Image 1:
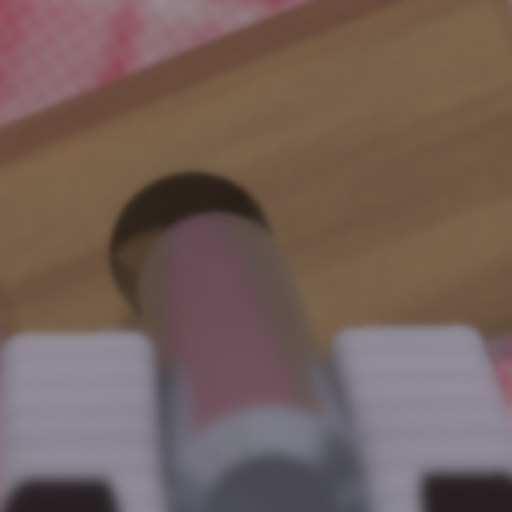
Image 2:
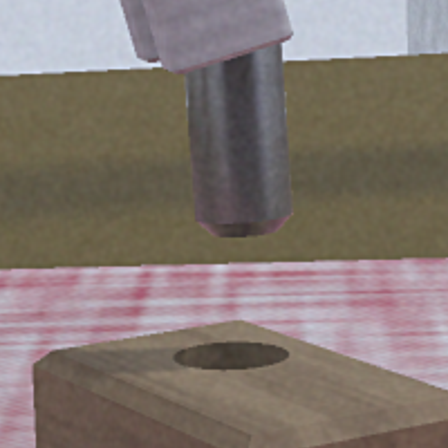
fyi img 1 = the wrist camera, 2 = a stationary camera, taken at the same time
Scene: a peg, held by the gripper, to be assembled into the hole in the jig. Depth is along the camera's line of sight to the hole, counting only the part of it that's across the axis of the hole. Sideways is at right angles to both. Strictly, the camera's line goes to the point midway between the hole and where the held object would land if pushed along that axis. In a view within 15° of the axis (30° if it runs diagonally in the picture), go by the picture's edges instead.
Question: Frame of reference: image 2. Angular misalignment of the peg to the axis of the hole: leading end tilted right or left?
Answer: right

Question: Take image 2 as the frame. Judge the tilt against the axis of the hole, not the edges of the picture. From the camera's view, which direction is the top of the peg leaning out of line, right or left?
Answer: Left

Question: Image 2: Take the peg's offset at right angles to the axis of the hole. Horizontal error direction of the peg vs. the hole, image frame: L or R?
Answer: R

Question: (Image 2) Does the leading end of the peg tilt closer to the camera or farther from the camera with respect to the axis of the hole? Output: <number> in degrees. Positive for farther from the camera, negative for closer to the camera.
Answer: -2

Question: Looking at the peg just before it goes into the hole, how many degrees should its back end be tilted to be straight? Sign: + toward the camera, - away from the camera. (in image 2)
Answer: +2°
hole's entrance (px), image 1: (191, 252)
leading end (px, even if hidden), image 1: (213, 278)
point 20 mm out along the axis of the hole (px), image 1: (224, 336)
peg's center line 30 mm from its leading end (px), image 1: (256, 454)
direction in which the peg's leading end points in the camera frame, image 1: [0.01, -0.22, 0.97]
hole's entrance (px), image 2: (231, 355)
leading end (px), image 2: (245, 231)
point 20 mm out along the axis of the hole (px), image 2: (225, 169)
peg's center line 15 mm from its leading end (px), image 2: (235, 90)
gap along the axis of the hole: 13 mm
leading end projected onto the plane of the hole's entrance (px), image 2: (248, 354)
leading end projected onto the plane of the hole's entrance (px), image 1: (192, 227)
